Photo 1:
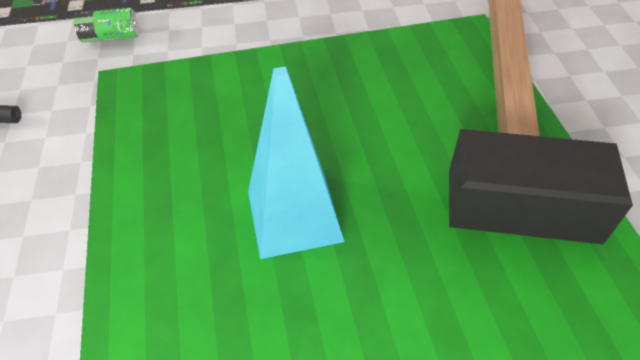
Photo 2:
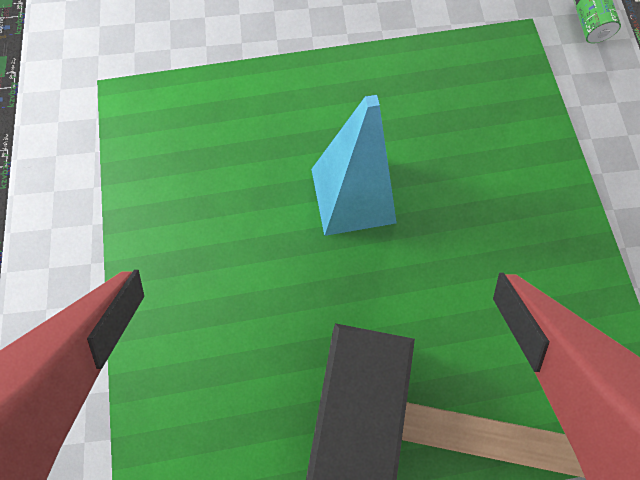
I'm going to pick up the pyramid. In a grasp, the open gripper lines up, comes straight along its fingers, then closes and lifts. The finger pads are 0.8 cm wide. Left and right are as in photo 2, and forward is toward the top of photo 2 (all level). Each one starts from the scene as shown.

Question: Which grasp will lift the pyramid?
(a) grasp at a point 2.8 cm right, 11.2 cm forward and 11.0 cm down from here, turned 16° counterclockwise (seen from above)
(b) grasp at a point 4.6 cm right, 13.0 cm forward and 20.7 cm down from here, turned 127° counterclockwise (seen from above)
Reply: (a)

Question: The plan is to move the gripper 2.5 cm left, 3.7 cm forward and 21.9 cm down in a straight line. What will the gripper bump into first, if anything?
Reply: The mallet

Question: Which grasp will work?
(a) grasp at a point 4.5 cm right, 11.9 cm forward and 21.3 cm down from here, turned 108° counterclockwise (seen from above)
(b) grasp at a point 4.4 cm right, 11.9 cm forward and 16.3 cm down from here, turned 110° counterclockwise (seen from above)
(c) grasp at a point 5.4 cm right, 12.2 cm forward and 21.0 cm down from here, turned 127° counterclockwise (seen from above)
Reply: (a)

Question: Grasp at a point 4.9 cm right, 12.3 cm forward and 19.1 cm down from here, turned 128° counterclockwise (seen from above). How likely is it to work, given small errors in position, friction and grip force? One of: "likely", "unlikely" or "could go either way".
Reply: unlikely

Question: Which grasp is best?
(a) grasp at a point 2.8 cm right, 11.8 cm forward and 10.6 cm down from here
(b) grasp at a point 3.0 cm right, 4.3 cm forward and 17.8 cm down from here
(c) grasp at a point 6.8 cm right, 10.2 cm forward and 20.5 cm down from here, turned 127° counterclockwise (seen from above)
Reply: (a)

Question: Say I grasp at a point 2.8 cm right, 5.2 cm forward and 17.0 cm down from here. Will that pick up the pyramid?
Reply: No.

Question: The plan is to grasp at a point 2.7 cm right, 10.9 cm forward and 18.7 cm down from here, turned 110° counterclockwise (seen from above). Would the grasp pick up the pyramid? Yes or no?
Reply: Yes

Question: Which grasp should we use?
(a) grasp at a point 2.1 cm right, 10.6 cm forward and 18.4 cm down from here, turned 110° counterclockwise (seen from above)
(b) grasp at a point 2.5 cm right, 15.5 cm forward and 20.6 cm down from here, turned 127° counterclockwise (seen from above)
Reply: (a)

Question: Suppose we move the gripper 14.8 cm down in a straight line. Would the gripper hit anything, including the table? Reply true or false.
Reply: false

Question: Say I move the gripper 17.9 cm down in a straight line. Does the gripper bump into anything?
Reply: Yes

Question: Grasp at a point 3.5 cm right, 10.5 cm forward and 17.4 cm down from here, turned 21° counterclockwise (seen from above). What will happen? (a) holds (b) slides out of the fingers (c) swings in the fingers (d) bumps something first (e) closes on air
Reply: a
